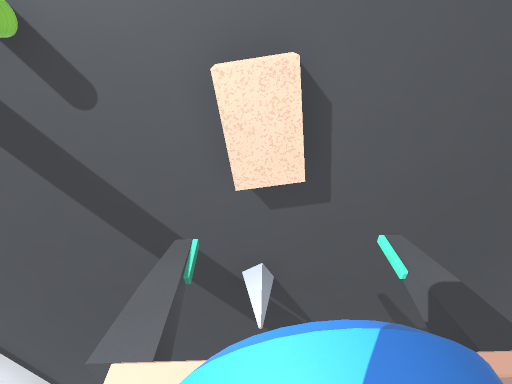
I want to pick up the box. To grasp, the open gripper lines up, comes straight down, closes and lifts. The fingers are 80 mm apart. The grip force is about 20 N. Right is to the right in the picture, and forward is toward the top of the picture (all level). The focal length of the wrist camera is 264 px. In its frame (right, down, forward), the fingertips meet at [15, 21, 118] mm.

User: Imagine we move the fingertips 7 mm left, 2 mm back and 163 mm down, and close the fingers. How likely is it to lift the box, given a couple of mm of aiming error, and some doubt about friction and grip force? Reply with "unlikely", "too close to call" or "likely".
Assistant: too close to call
